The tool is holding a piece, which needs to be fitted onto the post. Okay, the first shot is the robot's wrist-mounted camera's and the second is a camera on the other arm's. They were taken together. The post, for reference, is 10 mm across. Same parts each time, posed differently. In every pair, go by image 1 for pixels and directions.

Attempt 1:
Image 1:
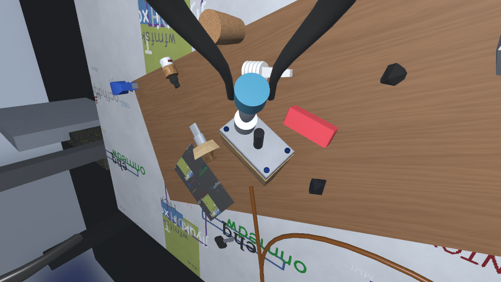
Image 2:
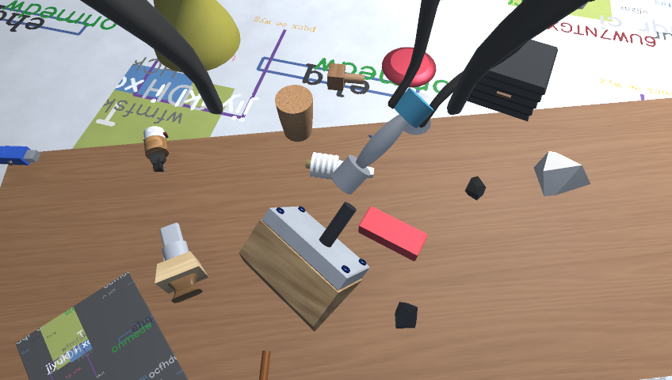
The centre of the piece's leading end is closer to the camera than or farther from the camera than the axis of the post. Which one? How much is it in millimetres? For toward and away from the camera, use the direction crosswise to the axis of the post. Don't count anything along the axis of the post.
Farther, 4 mm
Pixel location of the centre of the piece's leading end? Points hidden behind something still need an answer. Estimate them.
[244, 124]
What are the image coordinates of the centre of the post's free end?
[259, 132]
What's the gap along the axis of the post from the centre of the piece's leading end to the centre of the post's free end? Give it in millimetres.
10 mm

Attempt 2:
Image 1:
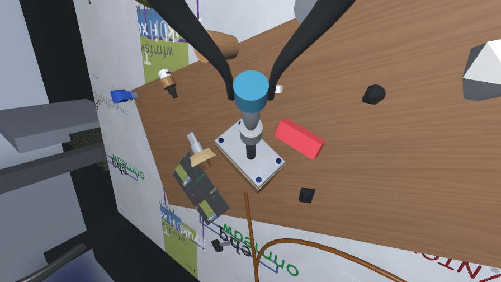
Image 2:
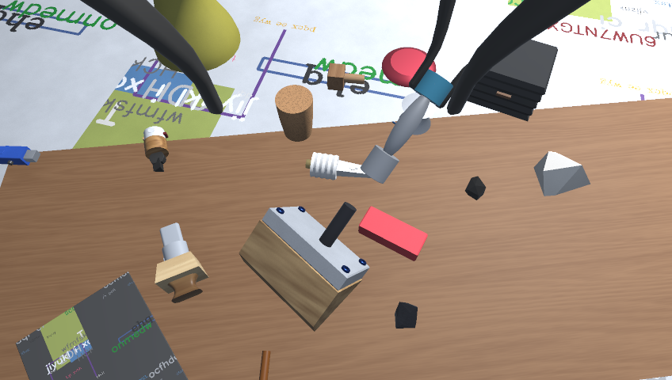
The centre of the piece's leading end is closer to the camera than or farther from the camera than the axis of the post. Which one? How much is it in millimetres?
0 mm
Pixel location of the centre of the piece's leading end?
[251, 135]
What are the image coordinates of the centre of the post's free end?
[251, 145]
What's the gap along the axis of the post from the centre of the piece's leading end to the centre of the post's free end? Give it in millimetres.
26 mm

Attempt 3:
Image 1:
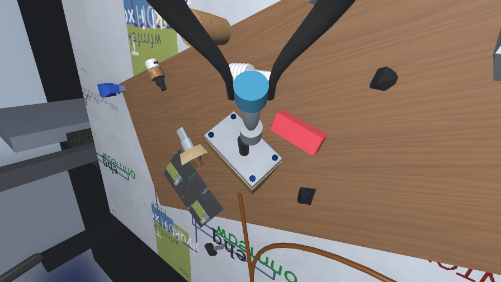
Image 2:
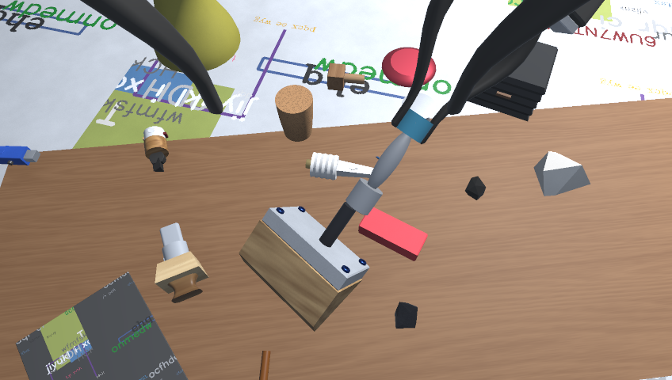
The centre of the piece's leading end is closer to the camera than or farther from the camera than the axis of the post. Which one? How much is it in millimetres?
Farther, 4 mm
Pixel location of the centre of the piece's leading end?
[251, 135]
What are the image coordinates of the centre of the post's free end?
[243, 139]
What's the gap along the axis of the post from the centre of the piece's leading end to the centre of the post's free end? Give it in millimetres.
0 mm

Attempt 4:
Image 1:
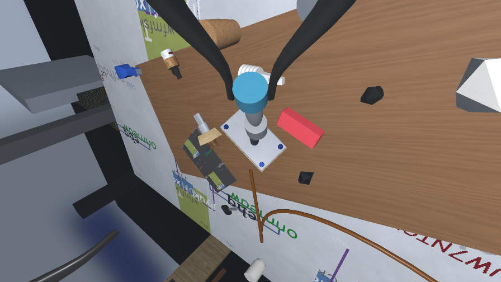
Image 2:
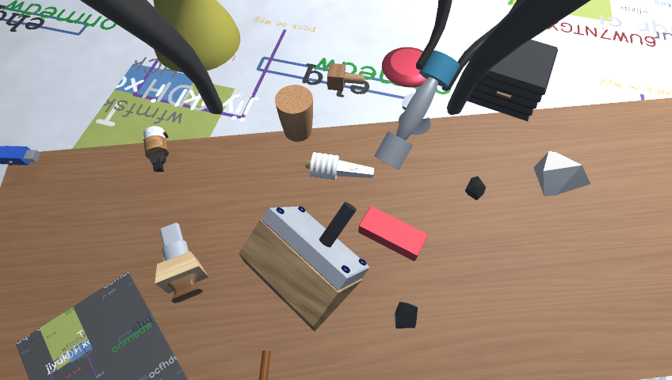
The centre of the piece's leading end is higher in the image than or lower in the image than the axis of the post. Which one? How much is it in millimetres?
Lower, 1 mm
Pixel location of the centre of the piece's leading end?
[256, 129]
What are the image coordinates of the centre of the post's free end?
[254, 136]
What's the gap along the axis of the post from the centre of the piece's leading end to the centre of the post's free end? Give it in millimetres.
38 mm

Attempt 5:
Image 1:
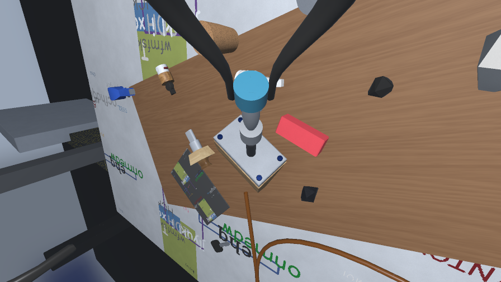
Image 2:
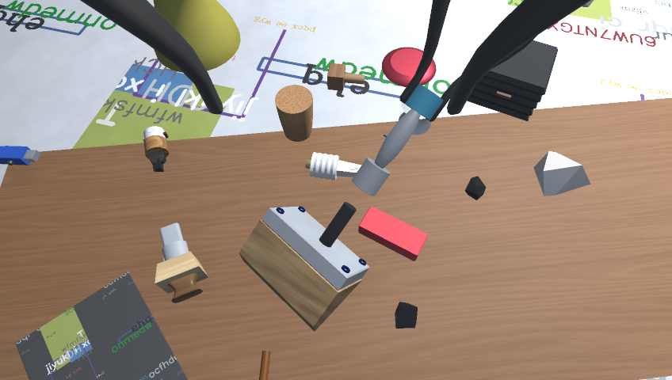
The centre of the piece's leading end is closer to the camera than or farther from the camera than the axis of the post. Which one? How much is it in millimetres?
0 mm
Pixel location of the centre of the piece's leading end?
[251, 135]
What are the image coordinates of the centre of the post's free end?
[251, 141]
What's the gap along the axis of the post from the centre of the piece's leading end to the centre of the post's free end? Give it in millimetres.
15 mm
